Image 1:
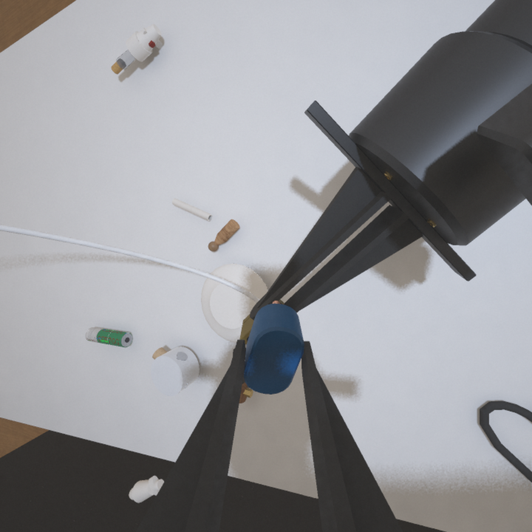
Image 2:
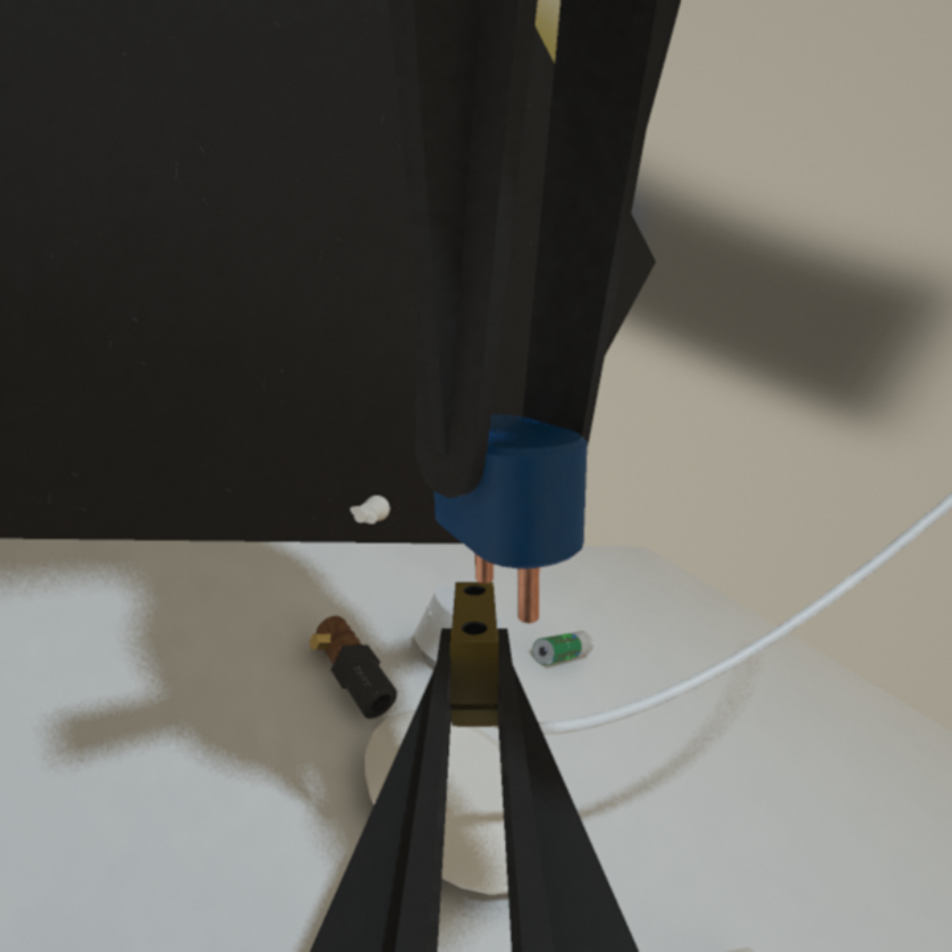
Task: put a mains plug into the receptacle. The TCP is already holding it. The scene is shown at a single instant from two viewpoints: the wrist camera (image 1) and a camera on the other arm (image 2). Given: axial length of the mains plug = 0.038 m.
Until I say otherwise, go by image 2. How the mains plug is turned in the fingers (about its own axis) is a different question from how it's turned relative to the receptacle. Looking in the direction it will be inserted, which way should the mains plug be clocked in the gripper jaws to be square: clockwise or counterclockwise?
Counterclockwise
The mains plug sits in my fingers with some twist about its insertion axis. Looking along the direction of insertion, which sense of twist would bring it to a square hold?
Counterclockwise
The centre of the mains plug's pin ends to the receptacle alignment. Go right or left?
Left
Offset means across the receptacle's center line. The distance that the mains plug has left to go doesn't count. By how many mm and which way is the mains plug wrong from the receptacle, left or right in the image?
7.1 mm right
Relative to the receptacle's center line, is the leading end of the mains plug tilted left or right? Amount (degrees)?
Right, 1°
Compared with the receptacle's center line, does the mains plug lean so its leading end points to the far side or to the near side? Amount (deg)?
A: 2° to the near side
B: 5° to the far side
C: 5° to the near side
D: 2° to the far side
D
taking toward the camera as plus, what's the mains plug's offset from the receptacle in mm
+15.8 mm
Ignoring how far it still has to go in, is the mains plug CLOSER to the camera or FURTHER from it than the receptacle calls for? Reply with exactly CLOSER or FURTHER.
CLOSER
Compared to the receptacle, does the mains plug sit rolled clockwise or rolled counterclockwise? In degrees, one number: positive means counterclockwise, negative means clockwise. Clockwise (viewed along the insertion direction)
27
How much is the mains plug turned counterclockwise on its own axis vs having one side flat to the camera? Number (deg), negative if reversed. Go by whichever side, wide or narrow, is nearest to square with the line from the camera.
30
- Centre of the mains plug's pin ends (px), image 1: [271, 318]
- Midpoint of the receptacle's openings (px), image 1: [261, 330]
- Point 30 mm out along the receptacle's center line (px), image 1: [259, 364]
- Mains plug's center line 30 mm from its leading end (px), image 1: [273, 352]
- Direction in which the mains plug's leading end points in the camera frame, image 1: [-0.01, -0.36, 0.93]
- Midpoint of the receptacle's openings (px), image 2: [474, 607]
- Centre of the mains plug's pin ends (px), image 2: [505, 598]
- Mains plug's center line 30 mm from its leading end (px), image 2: [504, 465]
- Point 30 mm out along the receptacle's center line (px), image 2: [474, 493]
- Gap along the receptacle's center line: 11.0 mm
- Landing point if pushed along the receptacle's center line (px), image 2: [504, 643]
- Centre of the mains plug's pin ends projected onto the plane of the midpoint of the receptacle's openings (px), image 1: [271, 307]
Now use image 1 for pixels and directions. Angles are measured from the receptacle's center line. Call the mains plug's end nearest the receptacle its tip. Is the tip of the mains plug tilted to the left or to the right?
The tip is tilted to the left.
